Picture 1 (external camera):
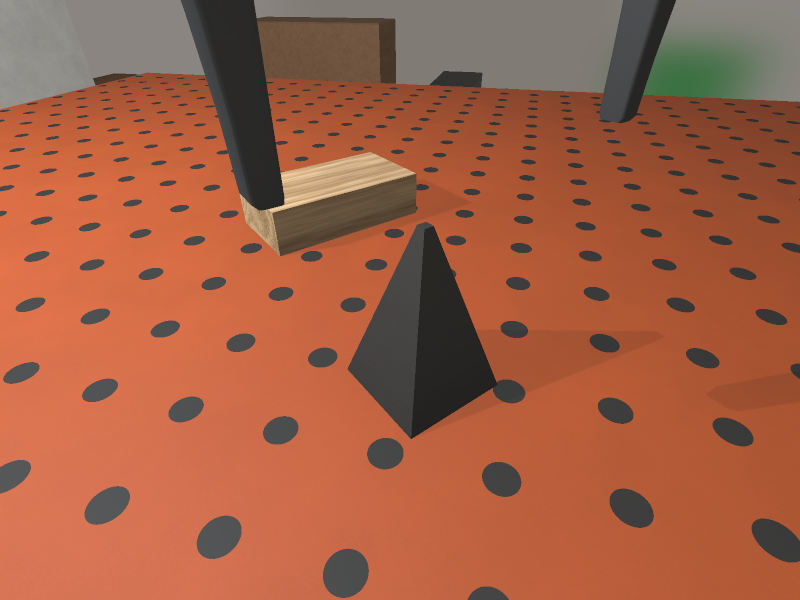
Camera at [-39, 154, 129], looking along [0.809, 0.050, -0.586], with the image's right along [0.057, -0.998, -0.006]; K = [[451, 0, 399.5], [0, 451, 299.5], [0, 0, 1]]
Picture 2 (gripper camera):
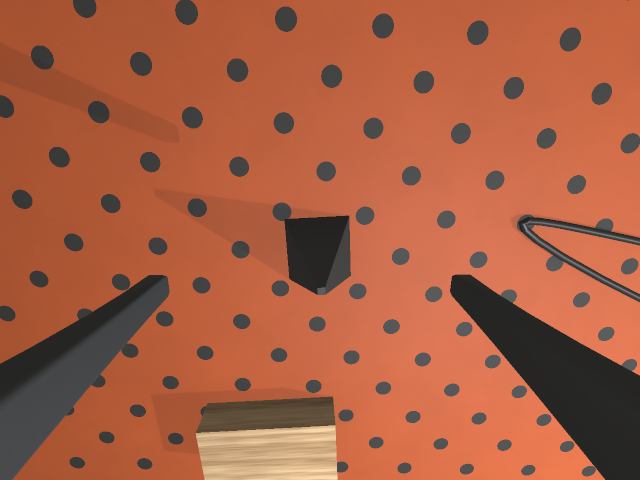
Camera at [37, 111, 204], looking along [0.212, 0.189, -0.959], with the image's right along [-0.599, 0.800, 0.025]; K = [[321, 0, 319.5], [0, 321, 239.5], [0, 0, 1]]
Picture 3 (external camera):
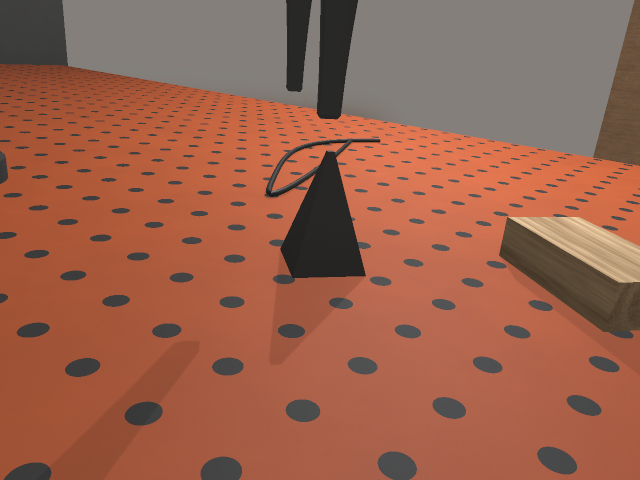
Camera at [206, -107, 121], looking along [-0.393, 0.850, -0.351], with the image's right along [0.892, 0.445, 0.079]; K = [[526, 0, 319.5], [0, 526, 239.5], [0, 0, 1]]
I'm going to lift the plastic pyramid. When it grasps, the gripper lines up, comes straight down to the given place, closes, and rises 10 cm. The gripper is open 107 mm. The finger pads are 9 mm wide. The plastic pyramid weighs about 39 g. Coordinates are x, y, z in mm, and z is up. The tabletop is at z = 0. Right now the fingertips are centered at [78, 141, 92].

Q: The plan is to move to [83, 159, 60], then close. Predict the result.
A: It's held firmly, and lifts cleanly.

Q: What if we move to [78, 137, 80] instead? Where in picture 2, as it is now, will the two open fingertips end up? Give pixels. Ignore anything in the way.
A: [173, 267] and [432, 267]

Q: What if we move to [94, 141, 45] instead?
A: [191, 270] and [393, 269]

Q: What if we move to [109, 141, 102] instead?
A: [114, 359] and [405, 356]

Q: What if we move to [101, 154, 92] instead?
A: [169, 346] and [436, 343]
